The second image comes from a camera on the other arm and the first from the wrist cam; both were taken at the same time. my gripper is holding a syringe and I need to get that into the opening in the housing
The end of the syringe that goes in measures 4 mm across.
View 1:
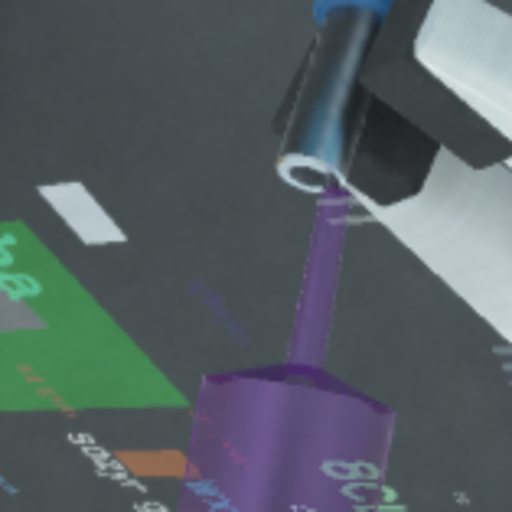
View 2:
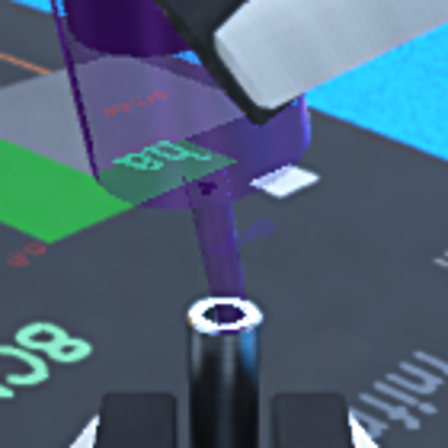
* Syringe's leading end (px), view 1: (336, 191)
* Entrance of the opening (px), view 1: (309, 176)
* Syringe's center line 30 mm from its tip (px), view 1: (284, 473)
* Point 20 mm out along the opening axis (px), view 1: (254, 348)
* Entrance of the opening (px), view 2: (224, 313)
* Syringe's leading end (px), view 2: (233, 324)
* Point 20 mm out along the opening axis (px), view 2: (224, 130)
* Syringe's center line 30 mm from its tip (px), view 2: (185, 67)
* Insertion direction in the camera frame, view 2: [0.00, 0.82, 0.57]
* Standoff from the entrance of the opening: 0.000 m
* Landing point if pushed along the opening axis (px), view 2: (233, 328)
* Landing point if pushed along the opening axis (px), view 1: (338, 187)
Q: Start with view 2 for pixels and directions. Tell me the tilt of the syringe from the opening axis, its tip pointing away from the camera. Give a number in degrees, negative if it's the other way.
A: 12
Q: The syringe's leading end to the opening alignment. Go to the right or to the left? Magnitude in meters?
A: Left, 0.001 m
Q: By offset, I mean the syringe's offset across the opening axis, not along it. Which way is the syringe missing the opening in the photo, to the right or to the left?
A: It's missing it to the right.
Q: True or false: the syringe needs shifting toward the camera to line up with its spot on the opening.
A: False
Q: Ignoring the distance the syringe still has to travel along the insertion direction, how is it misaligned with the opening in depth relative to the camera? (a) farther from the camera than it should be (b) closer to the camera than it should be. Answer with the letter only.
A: b
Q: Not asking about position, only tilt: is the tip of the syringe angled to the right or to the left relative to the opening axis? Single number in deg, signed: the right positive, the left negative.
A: 8
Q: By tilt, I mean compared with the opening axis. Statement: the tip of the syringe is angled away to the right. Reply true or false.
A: true
